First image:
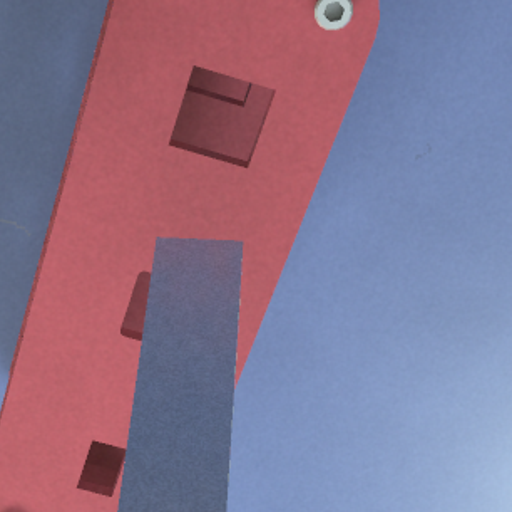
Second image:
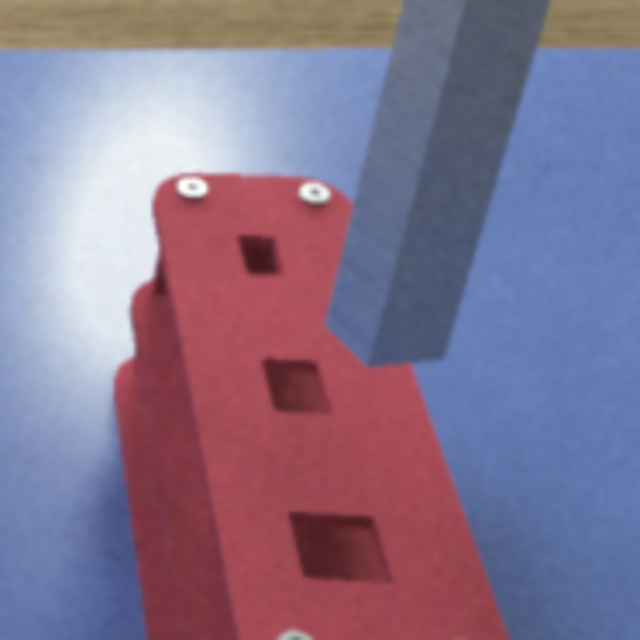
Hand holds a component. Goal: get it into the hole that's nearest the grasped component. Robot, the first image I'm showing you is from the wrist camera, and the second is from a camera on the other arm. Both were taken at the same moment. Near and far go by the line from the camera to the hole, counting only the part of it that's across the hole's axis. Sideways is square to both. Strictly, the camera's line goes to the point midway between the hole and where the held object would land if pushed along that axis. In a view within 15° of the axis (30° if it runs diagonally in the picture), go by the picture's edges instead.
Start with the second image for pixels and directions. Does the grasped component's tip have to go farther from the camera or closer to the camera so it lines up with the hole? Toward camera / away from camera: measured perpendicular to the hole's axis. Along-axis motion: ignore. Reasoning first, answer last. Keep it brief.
The second image: tip at [382, 342], hole at [339, 546]
The first image: tip at [198, 273], hole at [221, 118]
Let g be the gap along the axis, d the offset away from the second image's camera, and s the offset to the right in the second image
s ≈ -3.2 mm
In the second image it looks 21.4 mm out along the axis: 0.7 g + 0.71 d + 0.01 s = 21.4
In the first image it looks -2.7 mm across the axis (right is positive): -0.71 d - 0.71 s = -2.7
Solving: g = 23.5 mm, d = 7.0 mm
So: closer

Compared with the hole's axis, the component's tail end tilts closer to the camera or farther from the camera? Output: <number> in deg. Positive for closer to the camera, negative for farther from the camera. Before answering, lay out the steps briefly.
Tip at [382, 342]
30 mm back along its center line: [457, 67]
If it were straight, that would be at [473, 93]
The difference has a component of 27.0 px farther from the camera
At about 5.51 px/mm, that's 27.0 / 5.51 = 4.9 mm
Its tail end leans asin(4.9 / 30) = 9° that way, so its tip points closer to the camera
So: -9

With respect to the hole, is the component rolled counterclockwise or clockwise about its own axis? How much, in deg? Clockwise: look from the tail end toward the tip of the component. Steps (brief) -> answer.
Across its tip, its midline runs from [345, 346] to [419, 338]
Matched to the hole, that would run from [340, 339] to [425, 344]
So it's rolled about 16° counterclockwise
So: 16° counterclockwise
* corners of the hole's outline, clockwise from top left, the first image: [193, 65], [276, 90], [247, 168], [168, 145]
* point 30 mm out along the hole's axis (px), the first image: [224, 237]
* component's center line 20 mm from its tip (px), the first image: [185, 410]
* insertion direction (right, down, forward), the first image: [0.05, -0.59, 0.81]
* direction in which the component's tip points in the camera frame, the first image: [0.10, -0.72, 0.69]
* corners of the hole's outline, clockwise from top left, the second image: [287, 511], [374, 516], [394, 583], [303, 578]
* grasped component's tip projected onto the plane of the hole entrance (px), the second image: [326, 495]
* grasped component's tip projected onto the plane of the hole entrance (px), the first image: [199, 178]

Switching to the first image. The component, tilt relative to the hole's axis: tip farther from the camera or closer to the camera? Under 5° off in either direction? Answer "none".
closer
